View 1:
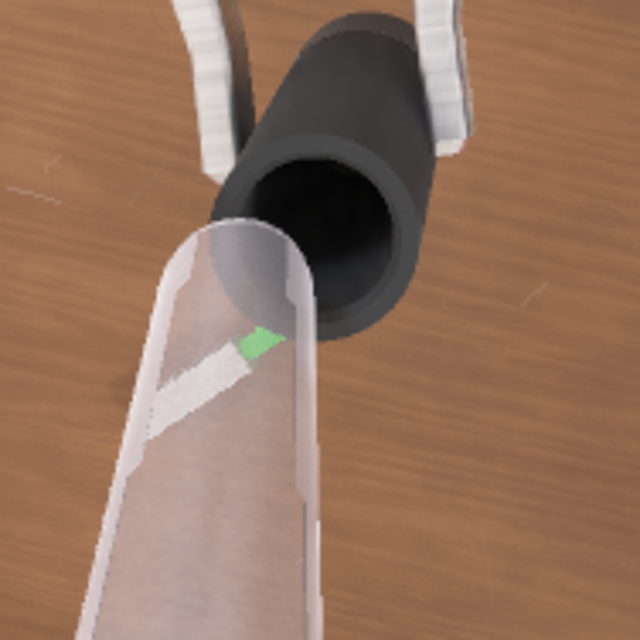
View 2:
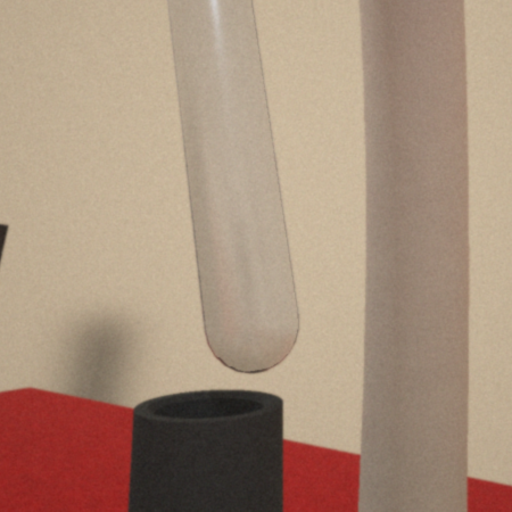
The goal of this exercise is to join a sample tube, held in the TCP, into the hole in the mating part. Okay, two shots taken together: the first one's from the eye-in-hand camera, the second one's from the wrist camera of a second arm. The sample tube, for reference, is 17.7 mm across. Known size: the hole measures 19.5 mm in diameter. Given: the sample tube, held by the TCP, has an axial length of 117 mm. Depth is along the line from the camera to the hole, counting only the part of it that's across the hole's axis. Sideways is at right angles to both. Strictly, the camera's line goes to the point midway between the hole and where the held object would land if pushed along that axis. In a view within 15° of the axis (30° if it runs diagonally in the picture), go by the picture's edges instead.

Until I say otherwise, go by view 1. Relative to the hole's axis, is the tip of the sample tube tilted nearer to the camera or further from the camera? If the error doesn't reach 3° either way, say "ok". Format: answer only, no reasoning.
Further
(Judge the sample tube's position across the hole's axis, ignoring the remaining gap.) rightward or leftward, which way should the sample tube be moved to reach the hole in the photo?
rightward
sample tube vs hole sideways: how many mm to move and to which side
6.8 mm, right
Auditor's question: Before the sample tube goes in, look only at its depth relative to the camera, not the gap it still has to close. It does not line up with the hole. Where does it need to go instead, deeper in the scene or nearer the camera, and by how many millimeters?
Nearer the camera, 5.3 mm
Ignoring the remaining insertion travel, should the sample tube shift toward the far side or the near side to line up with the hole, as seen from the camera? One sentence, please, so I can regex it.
It should shift toward the near side.
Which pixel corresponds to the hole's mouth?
(314, 238)
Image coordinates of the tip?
(239, 271)
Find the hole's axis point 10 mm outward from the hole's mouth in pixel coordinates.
(302, 269)
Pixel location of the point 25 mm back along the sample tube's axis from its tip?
(230, 358)
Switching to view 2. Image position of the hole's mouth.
(210, 403)
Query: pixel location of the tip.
(258, 371)
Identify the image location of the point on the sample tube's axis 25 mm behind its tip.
(241, 235)
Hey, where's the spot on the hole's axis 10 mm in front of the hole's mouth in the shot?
(211, 345)
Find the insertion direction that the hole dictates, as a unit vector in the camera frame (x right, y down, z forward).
[0.01, 0.98, -0.20]
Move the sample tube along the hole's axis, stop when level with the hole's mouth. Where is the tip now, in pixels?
(258, 402)
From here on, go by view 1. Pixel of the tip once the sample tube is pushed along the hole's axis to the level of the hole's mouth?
(246, 255)
